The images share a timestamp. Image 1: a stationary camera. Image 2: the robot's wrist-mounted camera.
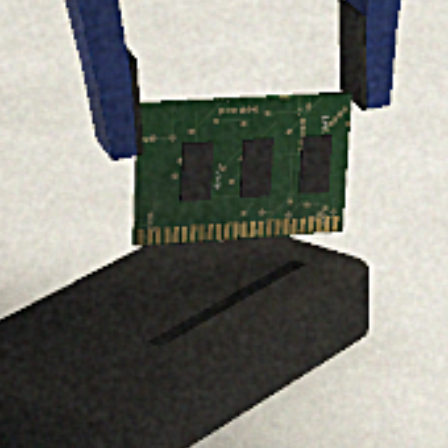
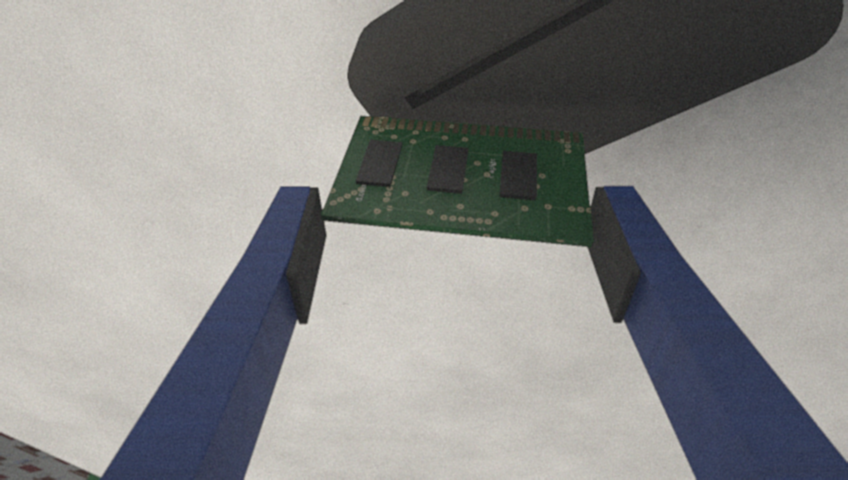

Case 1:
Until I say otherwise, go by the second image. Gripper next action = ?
Tilt the held module's rear end 5.4° right and 3.1° to the near side, pivoting on its leading end. Roll it 32.2° counterclockwise, as seen from its rear end. Shift the held module 9.6 mm right and 13.4 mm to the near side. Then push it straight in.

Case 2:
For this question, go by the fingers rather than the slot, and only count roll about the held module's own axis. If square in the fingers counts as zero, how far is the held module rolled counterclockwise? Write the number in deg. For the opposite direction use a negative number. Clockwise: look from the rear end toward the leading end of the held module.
0.5
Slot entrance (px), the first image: (229, 301)
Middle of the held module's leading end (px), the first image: (238, 238)
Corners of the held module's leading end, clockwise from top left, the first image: (134, 244), (338, 229), (340, 232), (136, 246)
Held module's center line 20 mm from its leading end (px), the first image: (243, 152)
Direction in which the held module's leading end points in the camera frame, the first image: [-0.05, 0.95, 0.31]
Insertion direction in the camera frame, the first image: [0.01, 0.92, 0.40]
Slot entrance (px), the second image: (508, 48)
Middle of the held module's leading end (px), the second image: (469, 126)
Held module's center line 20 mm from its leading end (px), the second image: (460, 185)
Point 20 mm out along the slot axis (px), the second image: (514, 94)
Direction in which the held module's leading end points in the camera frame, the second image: [0.14, -0.73, 0.67]
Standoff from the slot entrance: 7.7 mm
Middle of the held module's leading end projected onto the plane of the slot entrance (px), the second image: (469, 108)
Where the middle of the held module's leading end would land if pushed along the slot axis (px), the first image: (239, 269)
